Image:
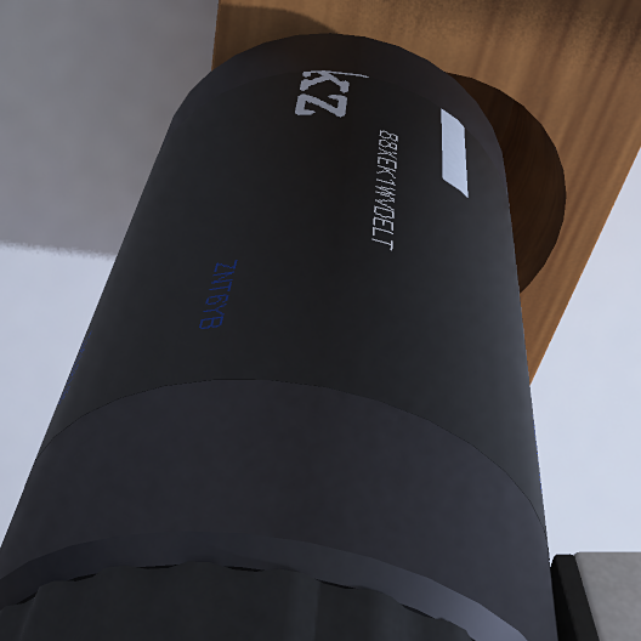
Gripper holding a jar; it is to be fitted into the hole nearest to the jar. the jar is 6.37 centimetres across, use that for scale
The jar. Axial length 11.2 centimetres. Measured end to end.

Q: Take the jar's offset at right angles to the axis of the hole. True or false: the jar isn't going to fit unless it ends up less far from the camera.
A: False
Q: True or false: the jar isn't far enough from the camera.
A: True
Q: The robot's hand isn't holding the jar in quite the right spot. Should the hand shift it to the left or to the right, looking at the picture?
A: It should shift it to the right.
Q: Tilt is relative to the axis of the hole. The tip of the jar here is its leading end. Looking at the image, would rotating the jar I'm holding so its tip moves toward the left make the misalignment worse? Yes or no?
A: No
